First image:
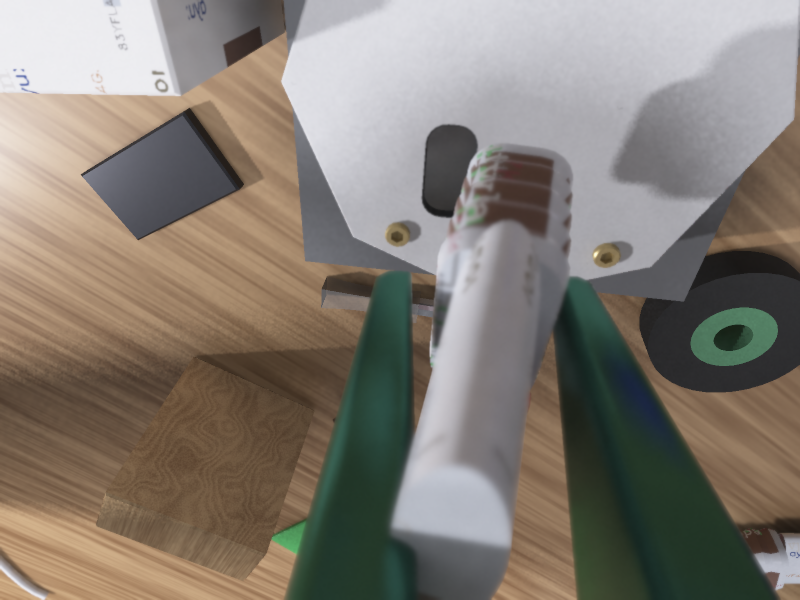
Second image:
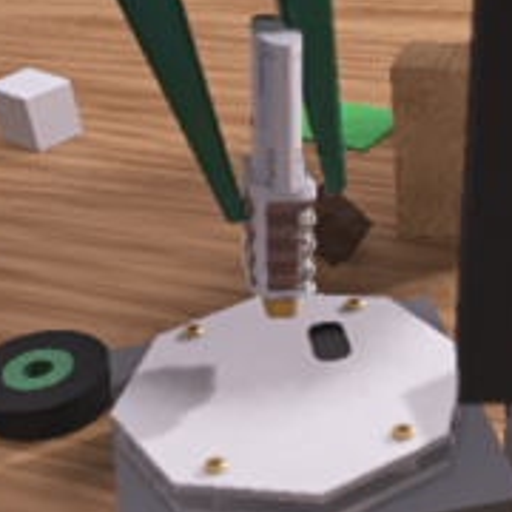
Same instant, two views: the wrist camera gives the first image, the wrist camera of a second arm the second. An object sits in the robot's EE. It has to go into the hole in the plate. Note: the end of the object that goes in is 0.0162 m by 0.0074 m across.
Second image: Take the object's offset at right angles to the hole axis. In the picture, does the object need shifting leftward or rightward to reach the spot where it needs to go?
It needs shifting rightward.

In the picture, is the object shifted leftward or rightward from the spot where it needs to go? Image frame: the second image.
It's shifted leftward.

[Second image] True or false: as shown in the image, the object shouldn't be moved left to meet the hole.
True

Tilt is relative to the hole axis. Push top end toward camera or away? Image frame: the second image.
toward

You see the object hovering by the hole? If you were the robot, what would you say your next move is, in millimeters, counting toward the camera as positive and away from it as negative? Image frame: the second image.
-2.9 mm

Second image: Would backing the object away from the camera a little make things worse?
No

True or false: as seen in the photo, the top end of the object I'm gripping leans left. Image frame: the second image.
False

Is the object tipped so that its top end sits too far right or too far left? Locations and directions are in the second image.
right
